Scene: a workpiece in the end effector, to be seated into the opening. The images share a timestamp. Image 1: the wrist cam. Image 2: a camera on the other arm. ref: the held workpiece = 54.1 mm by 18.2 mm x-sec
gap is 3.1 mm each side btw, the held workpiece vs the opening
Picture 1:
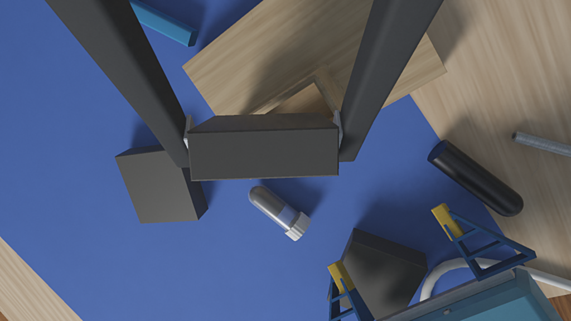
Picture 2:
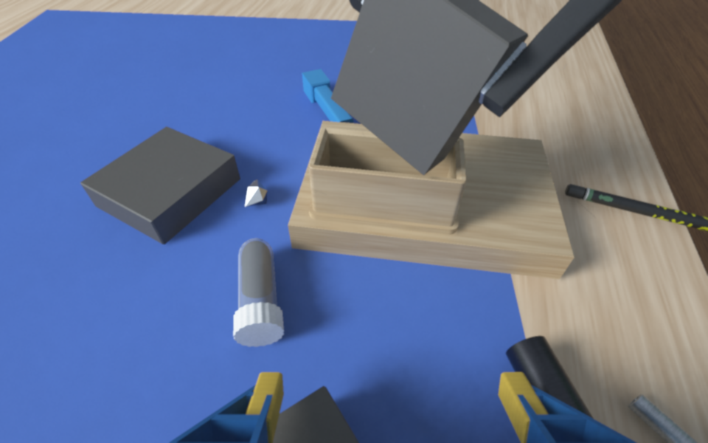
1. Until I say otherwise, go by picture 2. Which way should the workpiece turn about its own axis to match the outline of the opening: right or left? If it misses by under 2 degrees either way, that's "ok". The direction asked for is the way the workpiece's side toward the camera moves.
Right

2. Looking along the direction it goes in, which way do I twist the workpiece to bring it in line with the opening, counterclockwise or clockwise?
Twist it 31.6° counterclockwise.

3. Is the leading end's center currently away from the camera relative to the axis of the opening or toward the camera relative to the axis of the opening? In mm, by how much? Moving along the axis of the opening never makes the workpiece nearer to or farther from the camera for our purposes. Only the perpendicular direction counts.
4 mm away

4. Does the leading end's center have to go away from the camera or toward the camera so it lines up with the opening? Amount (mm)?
4 mm toward
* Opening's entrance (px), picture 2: (389, 151)
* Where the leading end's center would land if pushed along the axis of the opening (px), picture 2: (385, 145)

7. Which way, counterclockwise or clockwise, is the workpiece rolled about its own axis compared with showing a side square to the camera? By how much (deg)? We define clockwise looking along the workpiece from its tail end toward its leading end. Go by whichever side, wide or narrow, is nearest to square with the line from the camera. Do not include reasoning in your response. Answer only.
20.9 degrees clockwise
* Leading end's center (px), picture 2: (387, 129)
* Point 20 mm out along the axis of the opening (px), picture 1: (268, 143)
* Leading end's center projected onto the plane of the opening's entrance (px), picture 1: (272, 126)

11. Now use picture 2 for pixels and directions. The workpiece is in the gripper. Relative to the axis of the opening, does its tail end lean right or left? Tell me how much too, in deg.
18.3 degrees right
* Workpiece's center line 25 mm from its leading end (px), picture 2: (410, 82)
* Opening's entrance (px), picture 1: (279, 131)
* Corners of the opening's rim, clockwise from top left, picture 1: (226, 138), (313, 83), (338, 123), (250, 172)
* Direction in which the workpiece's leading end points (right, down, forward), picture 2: [-0.32, 0.59, 0.74]
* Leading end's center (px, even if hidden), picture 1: (267, 131)
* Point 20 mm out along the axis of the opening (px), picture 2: (392, 113)

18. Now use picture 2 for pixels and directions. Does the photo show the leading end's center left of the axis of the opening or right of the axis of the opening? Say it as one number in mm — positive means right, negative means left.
-2

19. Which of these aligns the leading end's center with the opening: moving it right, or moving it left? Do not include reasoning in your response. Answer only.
Right
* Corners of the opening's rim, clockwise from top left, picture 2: (328, 130), (455, 141), (457, 176), (318, 162)

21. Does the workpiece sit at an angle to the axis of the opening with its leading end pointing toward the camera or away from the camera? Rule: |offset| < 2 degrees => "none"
none

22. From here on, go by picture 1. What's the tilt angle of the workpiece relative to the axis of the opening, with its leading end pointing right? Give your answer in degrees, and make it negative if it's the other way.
-15.5

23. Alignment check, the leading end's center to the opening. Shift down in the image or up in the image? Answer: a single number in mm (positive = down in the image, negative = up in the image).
3
